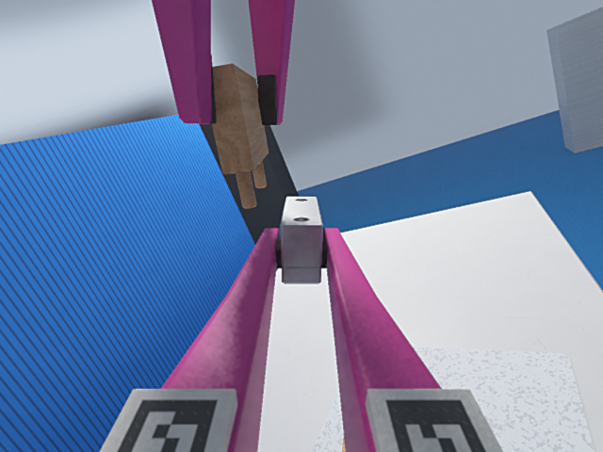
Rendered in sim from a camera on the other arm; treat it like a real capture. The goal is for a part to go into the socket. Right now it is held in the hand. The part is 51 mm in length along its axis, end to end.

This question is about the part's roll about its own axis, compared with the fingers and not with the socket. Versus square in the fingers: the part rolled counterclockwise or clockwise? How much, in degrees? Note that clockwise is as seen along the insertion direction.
20° counterclockwise
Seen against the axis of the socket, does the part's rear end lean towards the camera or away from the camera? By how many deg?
2° towards
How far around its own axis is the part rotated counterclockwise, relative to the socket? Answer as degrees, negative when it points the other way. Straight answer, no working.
-1
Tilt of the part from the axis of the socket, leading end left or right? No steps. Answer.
right
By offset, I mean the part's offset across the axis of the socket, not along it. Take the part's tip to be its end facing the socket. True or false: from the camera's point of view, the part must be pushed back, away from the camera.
False
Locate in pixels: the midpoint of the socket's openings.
(301, 208)
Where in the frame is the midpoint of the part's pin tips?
(256, 195)
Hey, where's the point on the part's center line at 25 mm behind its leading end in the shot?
(245, 139)
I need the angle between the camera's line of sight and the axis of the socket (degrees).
76
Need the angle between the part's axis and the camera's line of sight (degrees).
77
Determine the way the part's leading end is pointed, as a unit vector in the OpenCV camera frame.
[0.14, 0.93, 0.33]
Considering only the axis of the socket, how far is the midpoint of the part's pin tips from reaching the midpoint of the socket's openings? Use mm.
4.3 mm
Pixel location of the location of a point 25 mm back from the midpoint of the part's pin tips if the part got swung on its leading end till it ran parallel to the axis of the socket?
(253, 138)
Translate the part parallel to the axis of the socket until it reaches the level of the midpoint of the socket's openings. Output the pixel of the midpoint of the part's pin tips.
(256, 205)
